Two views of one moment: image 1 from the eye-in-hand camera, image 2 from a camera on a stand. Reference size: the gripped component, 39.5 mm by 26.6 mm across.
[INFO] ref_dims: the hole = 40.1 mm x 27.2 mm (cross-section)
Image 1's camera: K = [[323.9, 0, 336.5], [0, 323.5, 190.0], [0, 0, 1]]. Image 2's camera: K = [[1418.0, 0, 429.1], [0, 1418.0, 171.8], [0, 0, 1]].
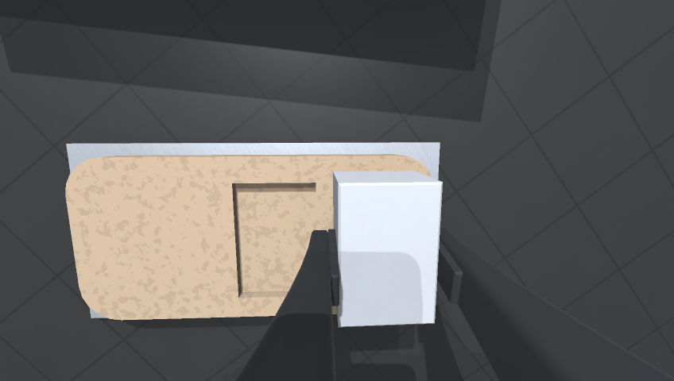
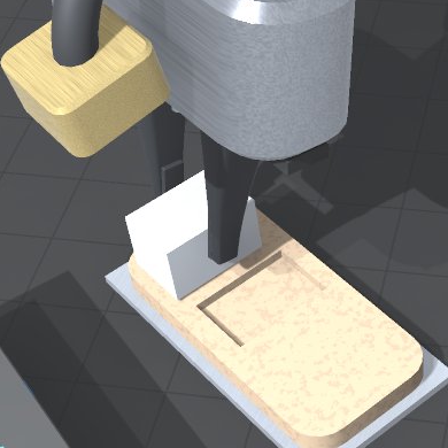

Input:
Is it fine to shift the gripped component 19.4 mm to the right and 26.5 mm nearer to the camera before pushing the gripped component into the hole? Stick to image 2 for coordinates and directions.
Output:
Yes. It's already straight, so go ahead.
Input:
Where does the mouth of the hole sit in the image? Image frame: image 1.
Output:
[276, 241]
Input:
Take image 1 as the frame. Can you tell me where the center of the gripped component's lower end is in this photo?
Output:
[372, 228]
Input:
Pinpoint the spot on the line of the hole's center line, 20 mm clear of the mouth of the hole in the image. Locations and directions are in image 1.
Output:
[266, 265]
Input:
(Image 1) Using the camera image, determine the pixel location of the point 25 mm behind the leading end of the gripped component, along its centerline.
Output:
[388, 256]
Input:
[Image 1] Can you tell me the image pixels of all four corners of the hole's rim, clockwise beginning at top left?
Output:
[232, 183], [315, 182], [317, 295], [238, 297]
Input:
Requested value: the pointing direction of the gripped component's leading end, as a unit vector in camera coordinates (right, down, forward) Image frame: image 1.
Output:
[-0.06, -0.18, 0.98]
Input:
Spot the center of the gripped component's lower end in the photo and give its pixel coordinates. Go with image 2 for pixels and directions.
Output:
[200, 255]
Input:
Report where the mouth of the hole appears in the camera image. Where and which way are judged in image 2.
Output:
[261, 296]
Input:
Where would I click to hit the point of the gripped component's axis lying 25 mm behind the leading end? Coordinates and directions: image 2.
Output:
[189, 208]
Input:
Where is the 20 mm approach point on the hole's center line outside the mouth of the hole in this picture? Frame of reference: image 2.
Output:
[254, 260]
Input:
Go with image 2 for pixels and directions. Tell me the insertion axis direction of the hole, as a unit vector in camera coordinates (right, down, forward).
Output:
[0.03, 0.72, 0.69]
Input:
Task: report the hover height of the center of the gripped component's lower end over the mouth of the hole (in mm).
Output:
0.5 mm
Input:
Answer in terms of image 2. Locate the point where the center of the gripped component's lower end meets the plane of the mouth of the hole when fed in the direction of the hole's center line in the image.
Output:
[200, 256]
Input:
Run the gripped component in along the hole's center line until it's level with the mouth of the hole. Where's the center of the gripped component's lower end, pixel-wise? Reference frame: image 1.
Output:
[372, 228]
